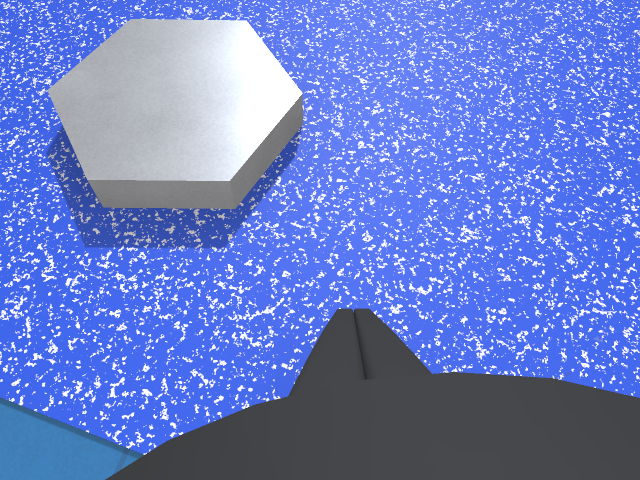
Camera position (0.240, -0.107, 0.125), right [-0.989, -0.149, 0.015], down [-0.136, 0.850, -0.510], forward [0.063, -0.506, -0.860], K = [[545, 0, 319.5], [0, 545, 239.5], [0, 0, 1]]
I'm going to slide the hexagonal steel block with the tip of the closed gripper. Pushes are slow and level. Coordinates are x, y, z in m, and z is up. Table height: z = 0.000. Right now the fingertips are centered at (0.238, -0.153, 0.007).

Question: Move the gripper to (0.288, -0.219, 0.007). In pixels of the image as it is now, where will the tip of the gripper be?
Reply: (209, 99)

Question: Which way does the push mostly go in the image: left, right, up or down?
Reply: up

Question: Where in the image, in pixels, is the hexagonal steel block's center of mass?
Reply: (179, 107)

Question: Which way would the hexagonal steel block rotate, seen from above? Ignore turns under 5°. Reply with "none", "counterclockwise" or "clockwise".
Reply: counterclockwise
